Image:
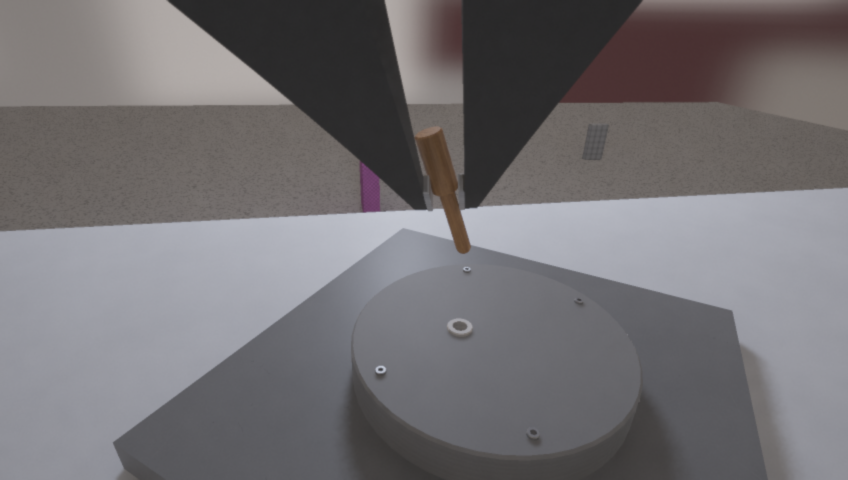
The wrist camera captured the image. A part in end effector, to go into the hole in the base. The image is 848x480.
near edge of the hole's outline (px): (459, 330)
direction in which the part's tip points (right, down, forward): [0.29, 0.82, 0.49]
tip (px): (465, 252)
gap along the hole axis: 36 mm
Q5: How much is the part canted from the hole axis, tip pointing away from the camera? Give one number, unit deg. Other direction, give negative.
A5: 6
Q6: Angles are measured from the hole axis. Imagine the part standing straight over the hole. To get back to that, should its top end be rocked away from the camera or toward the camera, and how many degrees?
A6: Away from the camera, 6 degrees.
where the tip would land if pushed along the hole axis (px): (458, 331)
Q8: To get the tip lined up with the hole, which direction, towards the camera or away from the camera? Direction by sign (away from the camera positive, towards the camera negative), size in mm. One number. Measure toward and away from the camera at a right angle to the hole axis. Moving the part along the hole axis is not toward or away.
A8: 3
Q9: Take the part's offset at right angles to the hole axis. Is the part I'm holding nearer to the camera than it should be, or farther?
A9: It's nearer than it should be.
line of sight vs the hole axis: 52°
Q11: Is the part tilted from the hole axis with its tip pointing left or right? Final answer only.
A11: right
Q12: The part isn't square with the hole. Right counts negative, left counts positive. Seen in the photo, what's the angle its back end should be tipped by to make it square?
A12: -18°
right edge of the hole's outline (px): (467, 326)
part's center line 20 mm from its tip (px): (450, 204)
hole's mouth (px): (460, 325)
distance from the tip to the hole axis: 3 mm
